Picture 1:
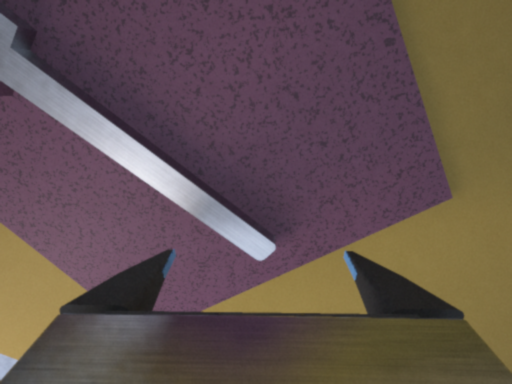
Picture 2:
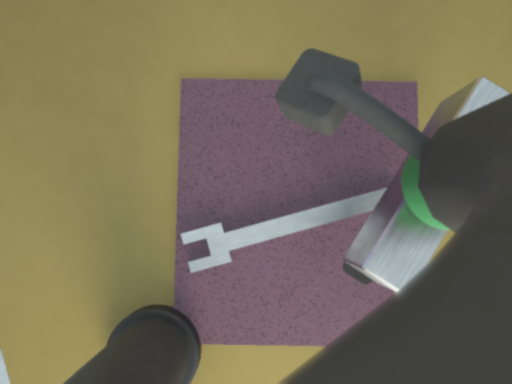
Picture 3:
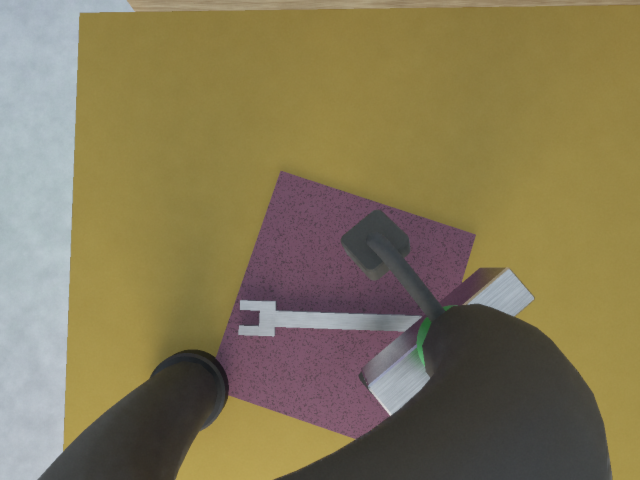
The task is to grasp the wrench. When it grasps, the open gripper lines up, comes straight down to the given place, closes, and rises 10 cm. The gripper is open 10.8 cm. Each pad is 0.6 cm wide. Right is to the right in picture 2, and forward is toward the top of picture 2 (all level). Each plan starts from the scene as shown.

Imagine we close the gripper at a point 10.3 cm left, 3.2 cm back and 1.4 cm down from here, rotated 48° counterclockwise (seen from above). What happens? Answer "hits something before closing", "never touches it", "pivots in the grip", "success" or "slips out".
success

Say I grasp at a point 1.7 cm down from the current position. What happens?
It swings in the fingers, since they grip too far from its center of mass.

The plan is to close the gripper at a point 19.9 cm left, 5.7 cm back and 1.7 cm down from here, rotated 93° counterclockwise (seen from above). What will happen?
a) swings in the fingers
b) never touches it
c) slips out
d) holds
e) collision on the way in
c

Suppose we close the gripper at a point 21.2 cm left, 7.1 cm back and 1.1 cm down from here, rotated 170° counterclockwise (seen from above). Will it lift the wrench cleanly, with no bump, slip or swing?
No.

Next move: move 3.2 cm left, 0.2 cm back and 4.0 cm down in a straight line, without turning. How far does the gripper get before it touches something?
About 2.5 cm

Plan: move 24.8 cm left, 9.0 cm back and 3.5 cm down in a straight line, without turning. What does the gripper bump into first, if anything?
The table

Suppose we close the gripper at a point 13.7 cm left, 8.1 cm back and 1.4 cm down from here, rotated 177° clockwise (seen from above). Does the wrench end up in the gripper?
No

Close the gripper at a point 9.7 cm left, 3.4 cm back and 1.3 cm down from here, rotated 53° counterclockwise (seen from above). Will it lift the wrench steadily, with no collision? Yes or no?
Yes
